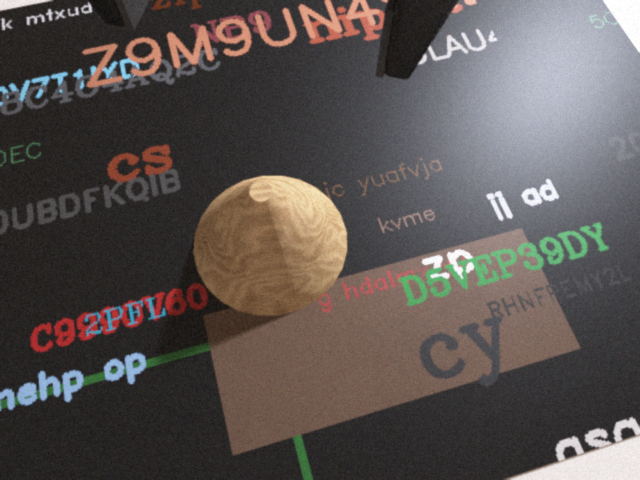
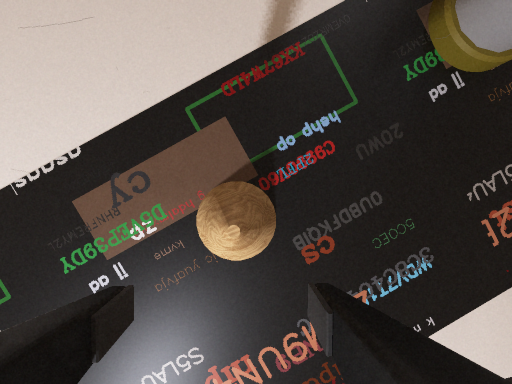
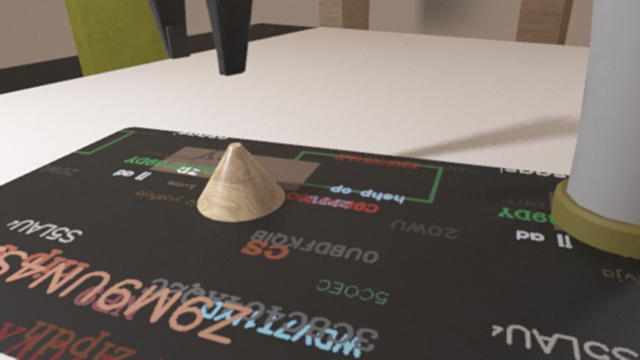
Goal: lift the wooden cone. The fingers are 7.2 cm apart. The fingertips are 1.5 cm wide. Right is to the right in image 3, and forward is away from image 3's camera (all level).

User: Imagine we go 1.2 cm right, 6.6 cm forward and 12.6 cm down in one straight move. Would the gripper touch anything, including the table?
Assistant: Yes
